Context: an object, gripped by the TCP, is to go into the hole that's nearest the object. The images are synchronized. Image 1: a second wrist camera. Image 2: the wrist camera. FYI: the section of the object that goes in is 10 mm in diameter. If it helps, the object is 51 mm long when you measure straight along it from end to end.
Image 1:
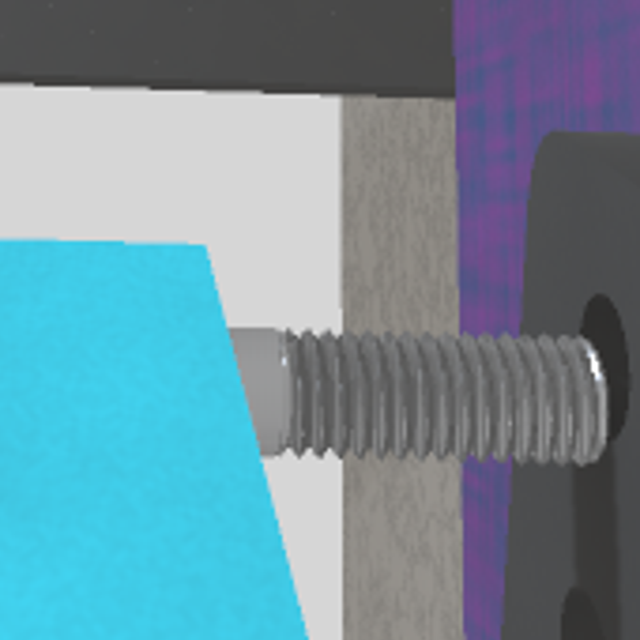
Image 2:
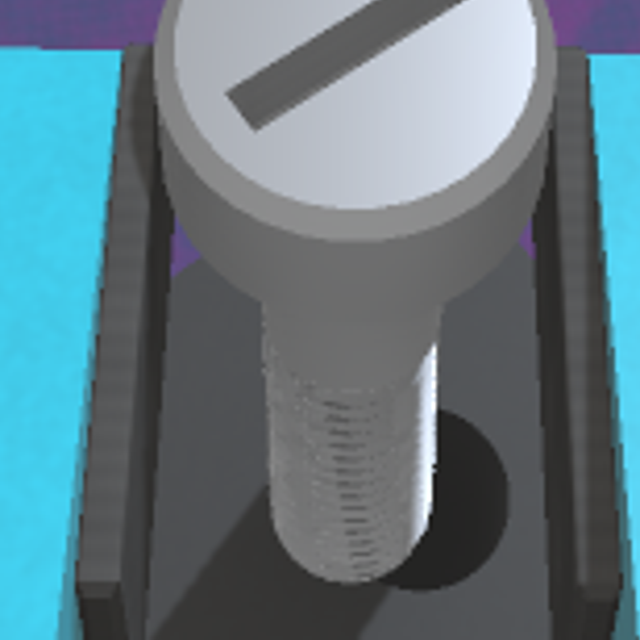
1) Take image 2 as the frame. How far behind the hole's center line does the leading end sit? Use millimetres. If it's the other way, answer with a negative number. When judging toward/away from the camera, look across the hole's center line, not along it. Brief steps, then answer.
Image 2: leading end at (349, 502), hole at (419, 496)
Image 1: leading end at (588, 399), hole at (603, 366)
Let g be the gap along the axis, d the offset away from image 2's camera, and s the offset to the right in image 2
s ≈ -4.2 mm
In image 2 it looks -0.6 mm out along the axis: 0.39 g + 0.92 d + 0.03 s = -0.6
In image 1 it looks 1.3 mm out along the axis: 0.94 g + 0.16 d - 0.29 s = 1.3
Solving: g = 0.2 mm, d = -0.6 mm
Answer: -0.6
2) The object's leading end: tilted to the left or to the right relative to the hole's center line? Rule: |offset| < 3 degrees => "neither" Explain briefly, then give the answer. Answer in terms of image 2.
Leading end at (349, 502)
50 mm back along its center line: (355, 50)
If it were straight, that would be at (355, 50)
The difference has a component of 0.0 px to the right
At about 21.23 px/mm, that's 0.0 / 21.23 = 0.0 mm
Its back end leans asin(0.0 / 50) = 0° that way
Answer: neither
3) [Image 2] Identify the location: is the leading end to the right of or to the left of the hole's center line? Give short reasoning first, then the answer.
Leading end at (349, 502), hole at (419, 496)
Gap along the axis ≈ 0.2 mm
Pushed straight in, it lands at (349, 503)
Its miss has a component of 68.7 px to the left
Scale that way ≈ 16.33 px/mm
Offset = 68.7 / 16.33 = 4.2 mm
Answer: Left
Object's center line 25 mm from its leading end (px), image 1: (276, 391)
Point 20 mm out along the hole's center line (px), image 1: (349, 359)
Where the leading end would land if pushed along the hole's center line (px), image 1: (590, 399)
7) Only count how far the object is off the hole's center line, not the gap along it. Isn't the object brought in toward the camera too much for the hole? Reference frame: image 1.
No
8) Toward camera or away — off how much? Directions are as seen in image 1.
3.4 mm away from the camera.
